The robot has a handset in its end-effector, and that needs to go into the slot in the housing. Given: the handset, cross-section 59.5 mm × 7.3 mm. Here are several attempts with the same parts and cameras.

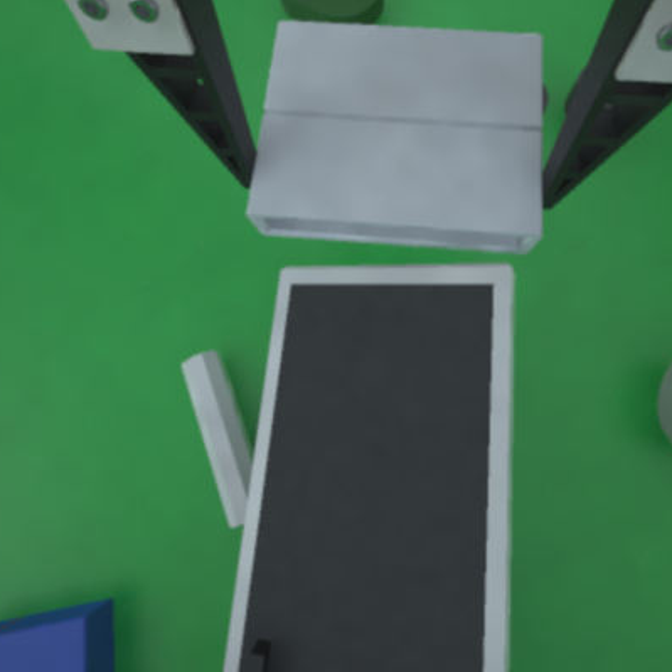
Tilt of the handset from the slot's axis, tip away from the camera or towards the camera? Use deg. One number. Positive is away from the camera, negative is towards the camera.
0
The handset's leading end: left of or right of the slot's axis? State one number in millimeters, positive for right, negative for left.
0.3
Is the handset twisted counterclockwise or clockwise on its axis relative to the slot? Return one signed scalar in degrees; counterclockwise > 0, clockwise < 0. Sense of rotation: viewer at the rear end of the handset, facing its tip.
20
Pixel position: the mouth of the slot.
[392, 235]

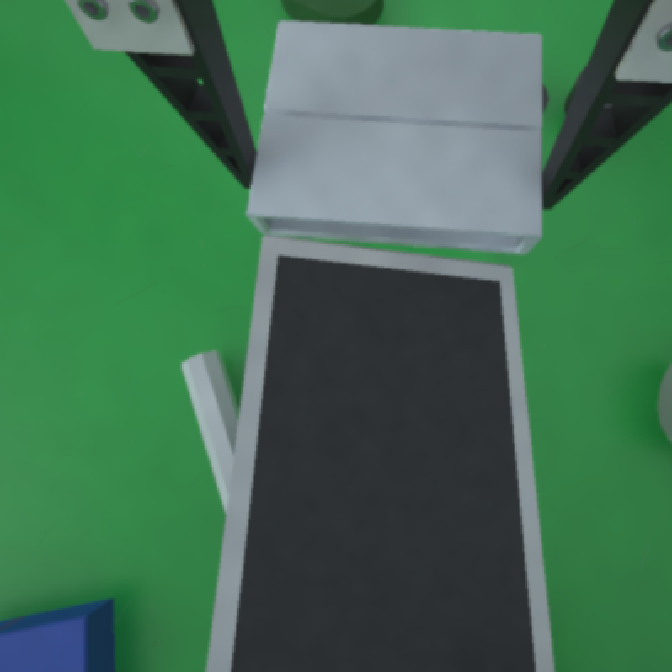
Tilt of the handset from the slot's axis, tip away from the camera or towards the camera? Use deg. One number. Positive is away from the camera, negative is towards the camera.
9
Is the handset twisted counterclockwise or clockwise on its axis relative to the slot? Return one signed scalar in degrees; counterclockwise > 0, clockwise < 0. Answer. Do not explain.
-15
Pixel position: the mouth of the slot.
[392, 235]

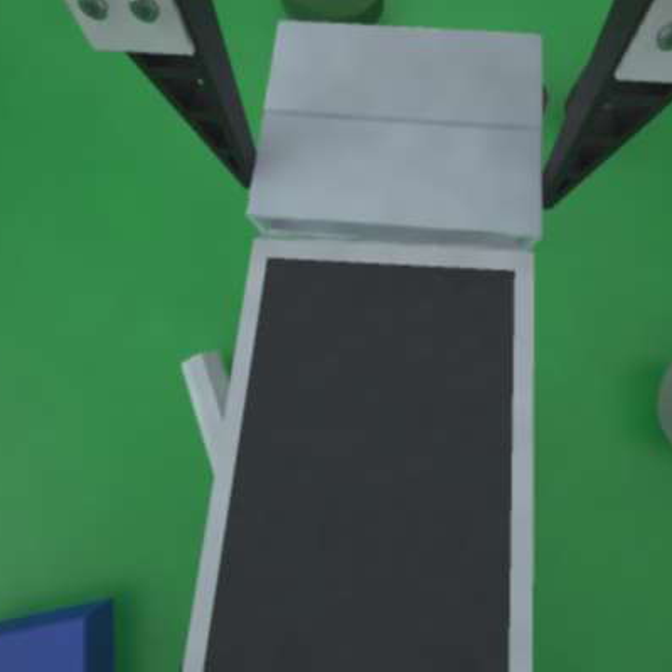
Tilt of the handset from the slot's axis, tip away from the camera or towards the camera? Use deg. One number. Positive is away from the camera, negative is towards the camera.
0
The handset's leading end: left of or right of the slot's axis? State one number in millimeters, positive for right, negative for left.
-0.3
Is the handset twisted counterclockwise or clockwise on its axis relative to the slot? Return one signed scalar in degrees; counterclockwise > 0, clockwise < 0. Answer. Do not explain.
5
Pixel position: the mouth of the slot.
[392, 235]

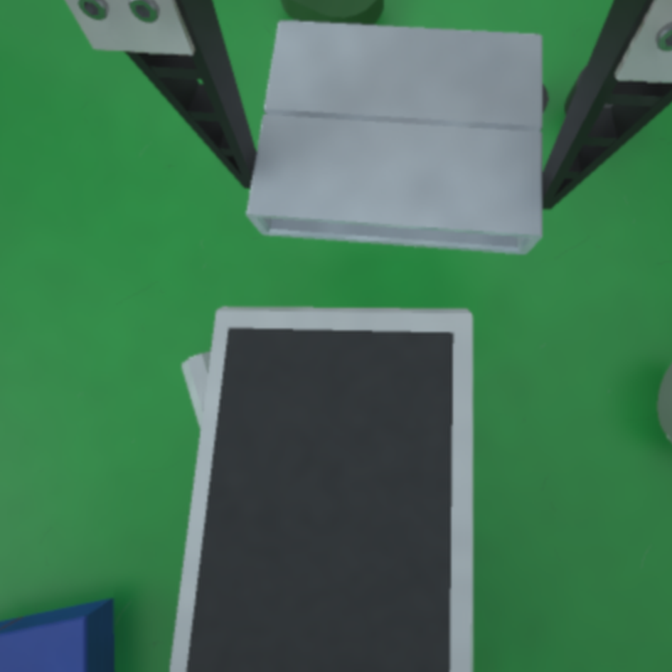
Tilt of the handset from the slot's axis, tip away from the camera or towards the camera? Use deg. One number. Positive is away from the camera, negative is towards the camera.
-1
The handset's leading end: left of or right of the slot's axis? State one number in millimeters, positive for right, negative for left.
-10.3
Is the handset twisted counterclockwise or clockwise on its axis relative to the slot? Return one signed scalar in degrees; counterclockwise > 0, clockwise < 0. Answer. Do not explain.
12
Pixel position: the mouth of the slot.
[392, 235]

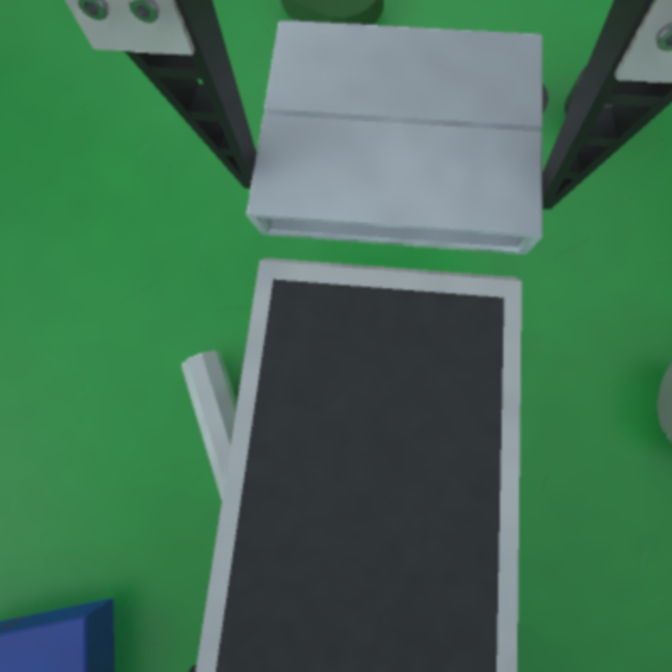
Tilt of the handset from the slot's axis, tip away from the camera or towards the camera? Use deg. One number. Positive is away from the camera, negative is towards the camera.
0
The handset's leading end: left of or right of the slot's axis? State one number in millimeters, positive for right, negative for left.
0.0
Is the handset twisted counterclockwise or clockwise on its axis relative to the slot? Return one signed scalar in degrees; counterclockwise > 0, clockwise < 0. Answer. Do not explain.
0
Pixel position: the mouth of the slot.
[392, 235]

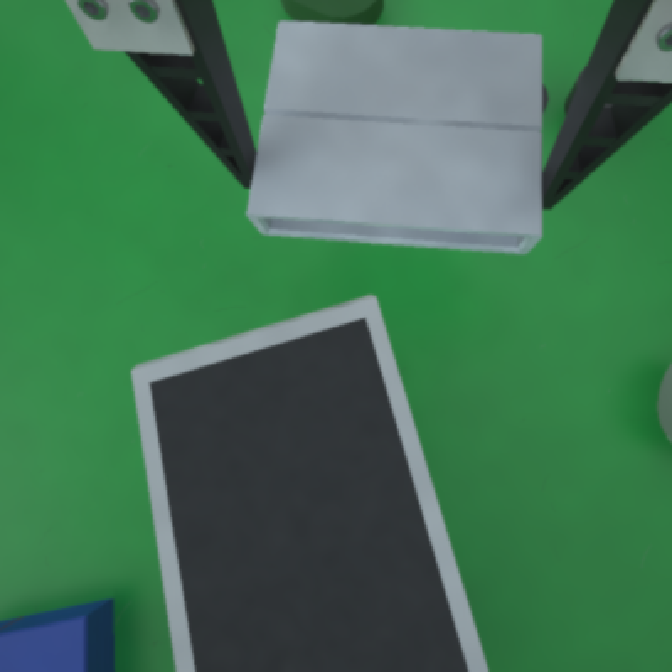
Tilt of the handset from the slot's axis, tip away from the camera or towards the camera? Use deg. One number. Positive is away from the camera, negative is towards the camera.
4
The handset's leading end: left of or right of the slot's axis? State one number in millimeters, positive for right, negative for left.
-29.2
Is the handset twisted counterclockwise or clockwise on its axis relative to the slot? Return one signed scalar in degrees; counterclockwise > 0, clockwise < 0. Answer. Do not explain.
1
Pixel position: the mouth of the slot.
[392, 235]

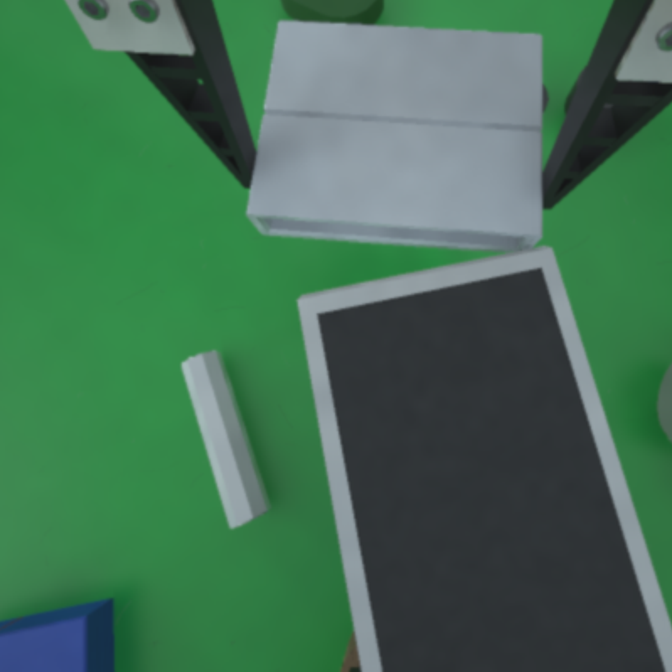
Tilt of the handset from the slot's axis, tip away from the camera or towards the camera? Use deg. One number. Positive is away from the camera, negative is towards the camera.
-1
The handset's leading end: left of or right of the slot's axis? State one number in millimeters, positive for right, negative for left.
8.2
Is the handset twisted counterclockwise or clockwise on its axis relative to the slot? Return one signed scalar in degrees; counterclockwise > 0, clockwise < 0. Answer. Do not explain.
-3
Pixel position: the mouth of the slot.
[392, 235]

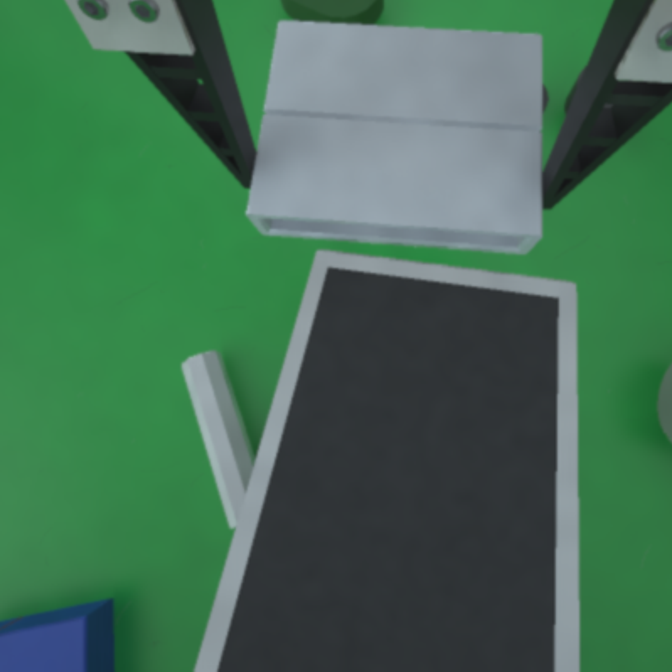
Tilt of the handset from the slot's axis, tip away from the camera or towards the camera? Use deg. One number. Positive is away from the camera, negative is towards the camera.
14
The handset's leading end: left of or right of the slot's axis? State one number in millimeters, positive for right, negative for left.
12.2
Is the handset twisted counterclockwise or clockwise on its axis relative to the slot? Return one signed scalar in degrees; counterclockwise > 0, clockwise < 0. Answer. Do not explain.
5
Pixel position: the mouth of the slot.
[392, 235]
